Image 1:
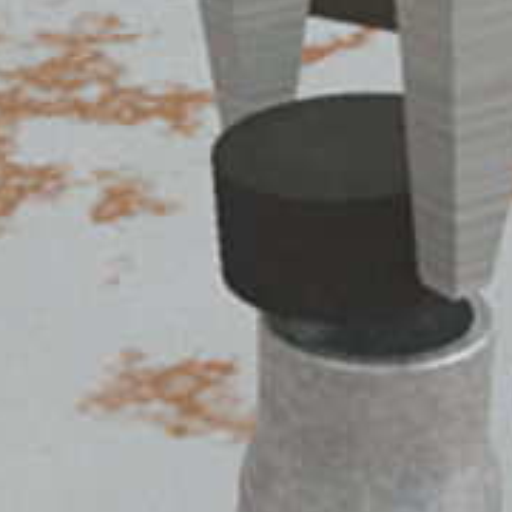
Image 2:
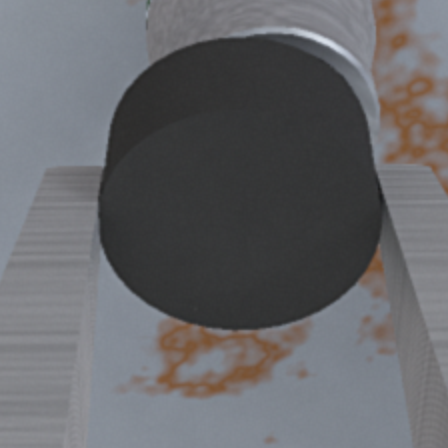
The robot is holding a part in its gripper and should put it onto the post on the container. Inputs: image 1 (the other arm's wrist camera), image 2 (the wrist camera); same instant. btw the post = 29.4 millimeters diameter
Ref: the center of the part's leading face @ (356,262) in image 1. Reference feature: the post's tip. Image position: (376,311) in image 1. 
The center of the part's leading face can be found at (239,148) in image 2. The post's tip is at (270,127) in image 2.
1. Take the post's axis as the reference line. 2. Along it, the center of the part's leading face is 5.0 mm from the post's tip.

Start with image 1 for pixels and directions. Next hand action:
Tilt the part's rear end 4 degrees to the right, pivoting on its leading end. Shift the part 3 mm to the right and 3 mm nearer to the camera. Then push it straight on.
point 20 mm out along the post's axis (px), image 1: (381,161)
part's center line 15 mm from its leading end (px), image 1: (350,151)
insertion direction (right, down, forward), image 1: [0.04, 0.88, 0.47]
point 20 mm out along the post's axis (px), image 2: (280,214)
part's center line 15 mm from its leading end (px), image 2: (239,221)
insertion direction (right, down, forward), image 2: [-0.03, -0.54, 0.84]
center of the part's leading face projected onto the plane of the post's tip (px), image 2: (237,128)
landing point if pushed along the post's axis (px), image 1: (355,298)
